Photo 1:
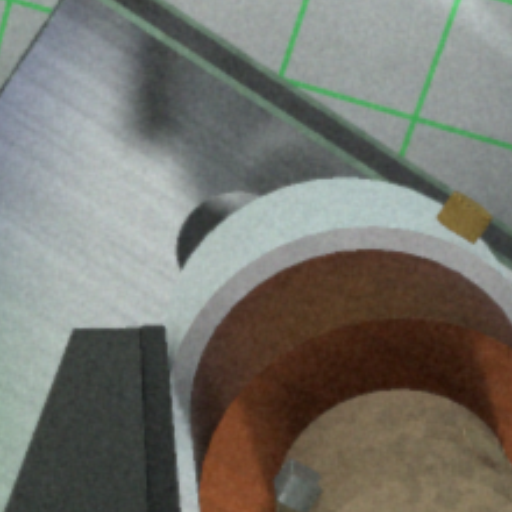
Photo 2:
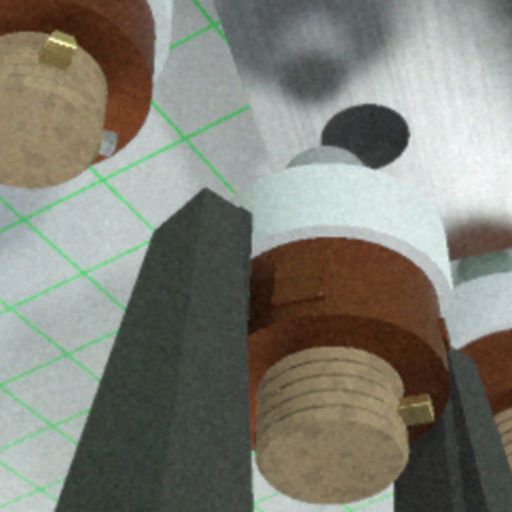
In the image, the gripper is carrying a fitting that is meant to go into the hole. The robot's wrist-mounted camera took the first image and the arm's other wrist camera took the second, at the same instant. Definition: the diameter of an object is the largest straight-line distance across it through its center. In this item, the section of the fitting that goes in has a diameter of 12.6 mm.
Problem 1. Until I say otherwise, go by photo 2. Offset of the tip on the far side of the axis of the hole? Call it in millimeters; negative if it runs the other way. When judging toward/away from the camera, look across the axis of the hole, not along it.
-3.8
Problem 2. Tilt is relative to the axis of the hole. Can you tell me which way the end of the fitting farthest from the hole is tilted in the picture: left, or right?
Left
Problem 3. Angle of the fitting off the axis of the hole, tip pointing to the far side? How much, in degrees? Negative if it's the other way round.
2
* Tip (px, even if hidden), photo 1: (311, 273)
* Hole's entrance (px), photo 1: (238, 250)
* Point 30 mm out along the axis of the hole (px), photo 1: (247, 386)
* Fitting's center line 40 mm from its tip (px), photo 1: (394, 499)
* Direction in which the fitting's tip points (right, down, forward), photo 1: [0.00, -0.21, 0.98]
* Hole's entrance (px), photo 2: (365, 138)
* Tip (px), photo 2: (325, 177)
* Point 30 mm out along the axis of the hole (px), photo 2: (387, 281)
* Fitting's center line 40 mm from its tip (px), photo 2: (330, 395)
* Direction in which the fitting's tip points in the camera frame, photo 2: [-0.04, -0.61, 0.79]
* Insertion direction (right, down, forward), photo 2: [-0.10, -0.64, 0.76]
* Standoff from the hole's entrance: 11.6 mm
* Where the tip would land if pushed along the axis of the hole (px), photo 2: (319, 126)
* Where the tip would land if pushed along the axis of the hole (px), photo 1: (303, 229)
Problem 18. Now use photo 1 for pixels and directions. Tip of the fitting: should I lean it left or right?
Right.
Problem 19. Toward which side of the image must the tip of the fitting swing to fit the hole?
Right
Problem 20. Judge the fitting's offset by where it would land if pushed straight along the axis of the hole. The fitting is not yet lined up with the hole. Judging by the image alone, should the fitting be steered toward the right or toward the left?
Toward the left
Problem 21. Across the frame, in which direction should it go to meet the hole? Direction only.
left
